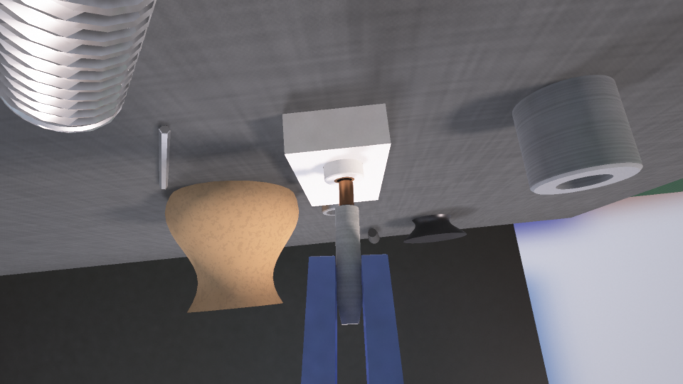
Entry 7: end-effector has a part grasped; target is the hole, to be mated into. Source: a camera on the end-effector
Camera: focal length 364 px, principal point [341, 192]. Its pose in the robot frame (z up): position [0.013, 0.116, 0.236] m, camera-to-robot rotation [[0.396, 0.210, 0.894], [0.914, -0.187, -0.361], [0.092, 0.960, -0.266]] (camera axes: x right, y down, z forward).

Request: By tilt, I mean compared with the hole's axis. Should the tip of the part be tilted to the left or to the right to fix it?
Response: The tip should be tilted to the left.

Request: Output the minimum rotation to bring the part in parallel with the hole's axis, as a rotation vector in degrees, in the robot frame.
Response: [-1, 7, 0]

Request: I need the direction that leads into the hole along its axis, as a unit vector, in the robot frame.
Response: [0.00, 0.00, -1.00]

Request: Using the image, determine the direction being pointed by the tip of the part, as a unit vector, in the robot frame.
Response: [0.12, 0.02, -0.99]

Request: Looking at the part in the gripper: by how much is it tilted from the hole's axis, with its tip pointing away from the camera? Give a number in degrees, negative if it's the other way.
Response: +6
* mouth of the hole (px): [344, 180]
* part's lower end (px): [345, 181]
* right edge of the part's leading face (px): [351, 180]
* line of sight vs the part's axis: 67°
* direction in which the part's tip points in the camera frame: [-0.02, -0.93, 0.36]
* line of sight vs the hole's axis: 73°
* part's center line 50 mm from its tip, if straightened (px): [360, 321]
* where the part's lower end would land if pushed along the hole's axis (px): [345, 180]
